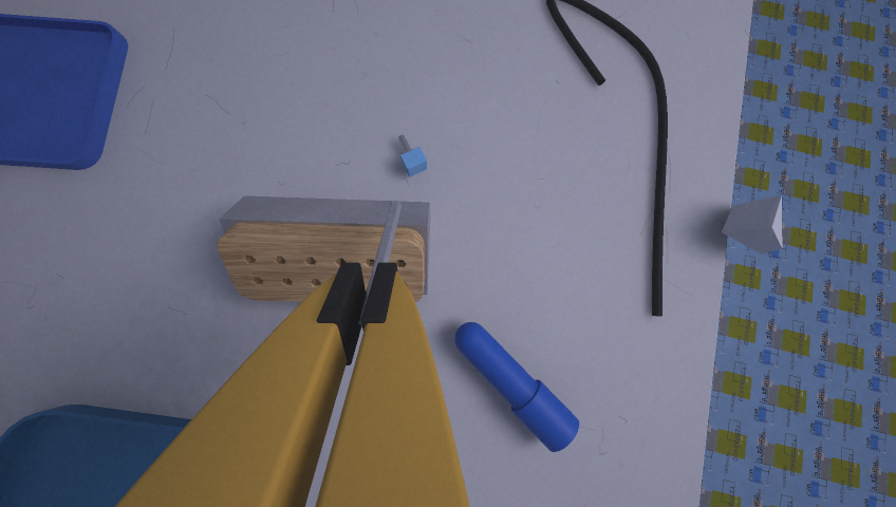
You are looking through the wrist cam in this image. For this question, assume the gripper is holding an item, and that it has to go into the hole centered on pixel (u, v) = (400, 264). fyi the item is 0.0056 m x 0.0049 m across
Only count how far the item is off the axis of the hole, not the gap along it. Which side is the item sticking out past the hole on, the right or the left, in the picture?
left

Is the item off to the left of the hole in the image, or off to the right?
It's off to the left.

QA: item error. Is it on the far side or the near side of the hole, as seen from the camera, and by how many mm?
Near side, 38 mm

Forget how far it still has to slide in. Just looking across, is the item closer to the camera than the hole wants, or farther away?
closer
